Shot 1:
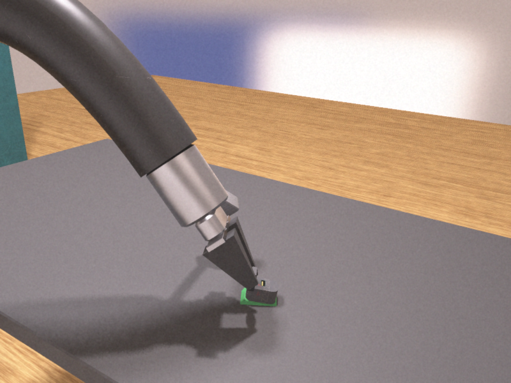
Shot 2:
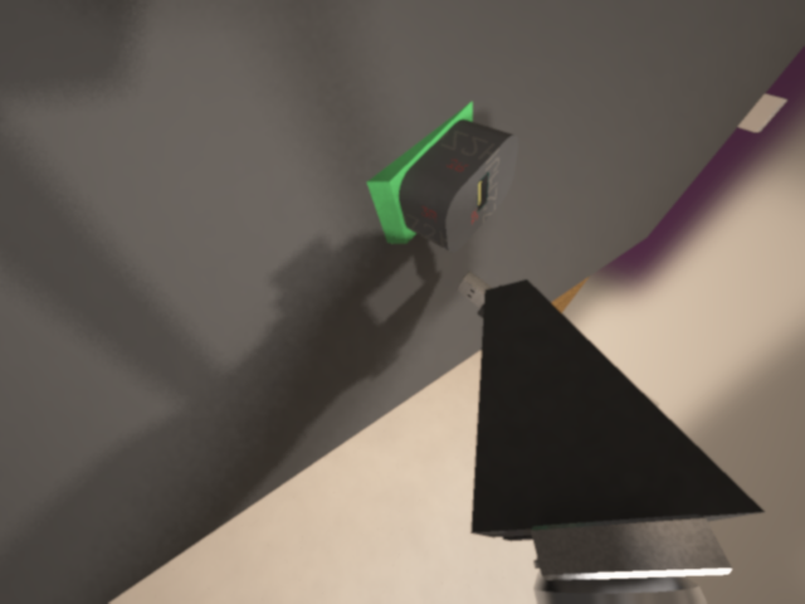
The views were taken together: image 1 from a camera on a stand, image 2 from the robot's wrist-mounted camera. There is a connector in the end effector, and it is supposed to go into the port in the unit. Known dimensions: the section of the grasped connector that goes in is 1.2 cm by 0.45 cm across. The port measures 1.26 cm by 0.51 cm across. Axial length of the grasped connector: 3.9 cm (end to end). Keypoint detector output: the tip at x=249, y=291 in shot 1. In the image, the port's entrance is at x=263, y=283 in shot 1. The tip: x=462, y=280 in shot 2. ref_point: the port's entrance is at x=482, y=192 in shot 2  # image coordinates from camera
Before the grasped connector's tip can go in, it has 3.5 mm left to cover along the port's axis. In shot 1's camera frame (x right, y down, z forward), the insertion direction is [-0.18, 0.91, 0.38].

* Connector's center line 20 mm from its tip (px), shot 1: x=251, y=281
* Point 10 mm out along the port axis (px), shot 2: x=509, y=204
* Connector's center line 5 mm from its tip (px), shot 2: x=473, y=288
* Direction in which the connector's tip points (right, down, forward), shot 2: [-0.75, -0.63, 0.19]
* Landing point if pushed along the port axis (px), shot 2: x=455, y=276
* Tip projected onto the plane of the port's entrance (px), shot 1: x=249, y=294
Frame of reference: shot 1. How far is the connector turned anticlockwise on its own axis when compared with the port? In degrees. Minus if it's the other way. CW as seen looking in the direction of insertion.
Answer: 0
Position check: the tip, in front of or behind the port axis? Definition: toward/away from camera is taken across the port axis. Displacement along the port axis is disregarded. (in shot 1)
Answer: In front
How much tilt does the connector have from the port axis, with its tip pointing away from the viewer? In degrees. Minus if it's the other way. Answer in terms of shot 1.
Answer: 16
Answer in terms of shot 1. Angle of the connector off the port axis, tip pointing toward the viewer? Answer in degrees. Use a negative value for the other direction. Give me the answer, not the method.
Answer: -16
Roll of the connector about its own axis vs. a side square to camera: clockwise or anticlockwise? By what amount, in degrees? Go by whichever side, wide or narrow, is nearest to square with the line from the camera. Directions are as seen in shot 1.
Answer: Hard to tell from this view: somewhere between 27 degrees clockwise and 18 degrees anticlockwise. I'd look again from closer, or from another side.
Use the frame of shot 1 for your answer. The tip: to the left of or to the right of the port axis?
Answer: Left
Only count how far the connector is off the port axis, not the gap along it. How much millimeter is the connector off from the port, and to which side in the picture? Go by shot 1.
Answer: 14.4 mm to the left
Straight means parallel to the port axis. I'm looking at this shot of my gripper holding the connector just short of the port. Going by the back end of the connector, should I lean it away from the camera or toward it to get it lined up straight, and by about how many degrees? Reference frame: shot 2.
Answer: Toward the camera, 13°
